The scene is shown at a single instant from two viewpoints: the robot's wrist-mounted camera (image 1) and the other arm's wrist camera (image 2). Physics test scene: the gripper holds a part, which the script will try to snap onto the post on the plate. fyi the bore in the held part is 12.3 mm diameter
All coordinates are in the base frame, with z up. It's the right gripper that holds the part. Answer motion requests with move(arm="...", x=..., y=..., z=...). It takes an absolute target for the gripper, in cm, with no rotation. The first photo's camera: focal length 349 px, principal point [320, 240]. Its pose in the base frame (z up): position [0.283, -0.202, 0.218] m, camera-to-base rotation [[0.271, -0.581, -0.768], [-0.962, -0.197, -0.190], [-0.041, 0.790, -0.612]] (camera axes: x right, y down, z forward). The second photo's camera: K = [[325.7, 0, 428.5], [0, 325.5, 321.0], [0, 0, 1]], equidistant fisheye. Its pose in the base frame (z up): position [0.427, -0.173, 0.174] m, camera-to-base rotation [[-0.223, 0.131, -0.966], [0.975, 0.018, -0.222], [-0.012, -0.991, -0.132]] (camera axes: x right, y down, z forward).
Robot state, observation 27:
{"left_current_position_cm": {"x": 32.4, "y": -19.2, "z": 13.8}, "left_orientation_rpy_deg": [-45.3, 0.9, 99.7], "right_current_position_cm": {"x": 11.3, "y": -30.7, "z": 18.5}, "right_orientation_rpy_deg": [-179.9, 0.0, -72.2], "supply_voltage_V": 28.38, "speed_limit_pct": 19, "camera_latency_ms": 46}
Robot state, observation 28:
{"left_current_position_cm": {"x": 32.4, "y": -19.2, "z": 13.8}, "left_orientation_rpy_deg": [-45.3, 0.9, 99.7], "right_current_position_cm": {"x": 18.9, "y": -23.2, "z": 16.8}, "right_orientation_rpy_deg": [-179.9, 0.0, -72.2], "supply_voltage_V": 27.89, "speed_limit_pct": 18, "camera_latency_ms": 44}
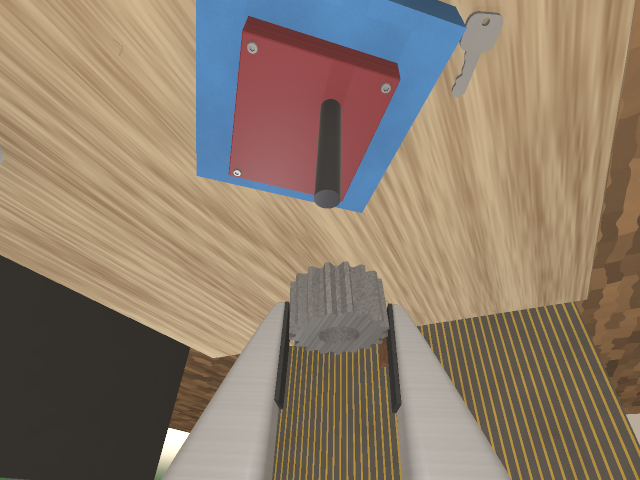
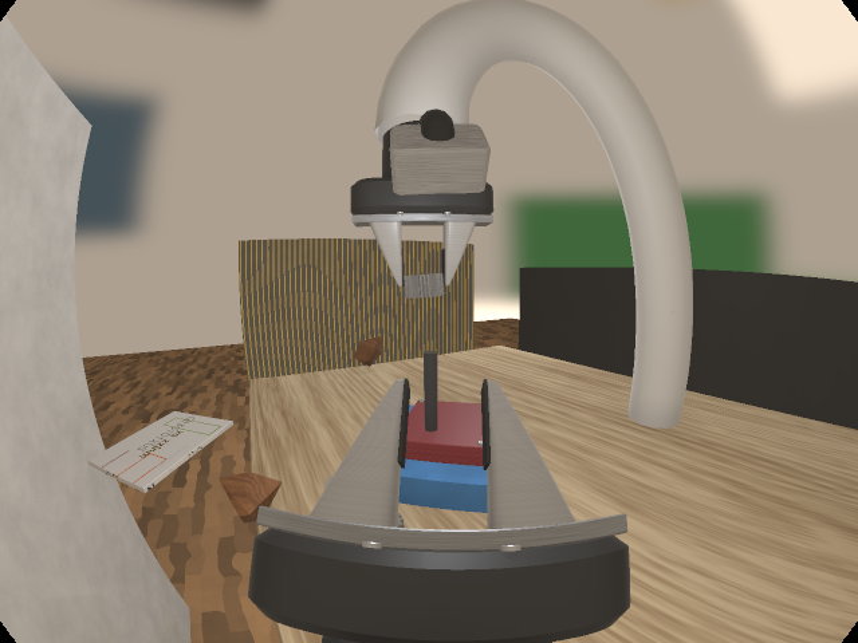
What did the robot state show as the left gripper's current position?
{"x": 32.4, "y": -19.2, "z": 13.8}
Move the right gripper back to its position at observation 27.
move(arm="right", x=11.3, y=-30.7, z=18.5)
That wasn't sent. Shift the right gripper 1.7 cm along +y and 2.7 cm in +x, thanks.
move(arm="right", x=21.6, y=-21.5, z=16.8)
